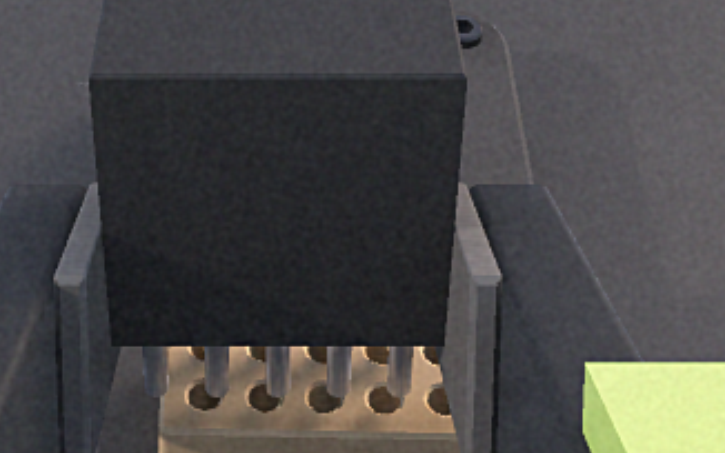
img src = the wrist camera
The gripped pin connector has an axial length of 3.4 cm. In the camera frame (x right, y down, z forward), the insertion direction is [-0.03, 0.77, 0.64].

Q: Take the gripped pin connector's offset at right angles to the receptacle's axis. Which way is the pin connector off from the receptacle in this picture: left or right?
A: left
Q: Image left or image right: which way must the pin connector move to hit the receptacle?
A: Image right
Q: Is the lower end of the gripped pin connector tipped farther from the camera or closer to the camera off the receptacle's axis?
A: closer
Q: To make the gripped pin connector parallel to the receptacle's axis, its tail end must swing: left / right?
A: right
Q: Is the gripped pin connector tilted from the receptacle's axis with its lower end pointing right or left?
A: right
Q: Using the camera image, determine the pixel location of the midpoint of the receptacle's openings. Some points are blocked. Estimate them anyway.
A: (323, 371)
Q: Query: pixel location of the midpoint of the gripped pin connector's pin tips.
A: (277, 365)
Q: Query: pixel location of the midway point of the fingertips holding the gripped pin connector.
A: (277, 266)
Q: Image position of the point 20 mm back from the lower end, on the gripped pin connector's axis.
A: (277, 184)
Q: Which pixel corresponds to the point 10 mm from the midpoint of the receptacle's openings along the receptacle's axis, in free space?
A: (330, 297)
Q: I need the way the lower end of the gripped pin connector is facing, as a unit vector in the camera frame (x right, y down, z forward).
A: [0.00, 0.84, 0.54]
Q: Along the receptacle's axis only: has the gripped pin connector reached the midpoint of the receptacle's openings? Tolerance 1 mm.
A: yes
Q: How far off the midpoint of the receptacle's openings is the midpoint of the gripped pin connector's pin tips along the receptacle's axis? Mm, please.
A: 0.9 mm
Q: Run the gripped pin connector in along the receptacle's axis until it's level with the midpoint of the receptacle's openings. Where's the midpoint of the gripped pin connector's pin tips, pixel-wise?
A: (277, 372)
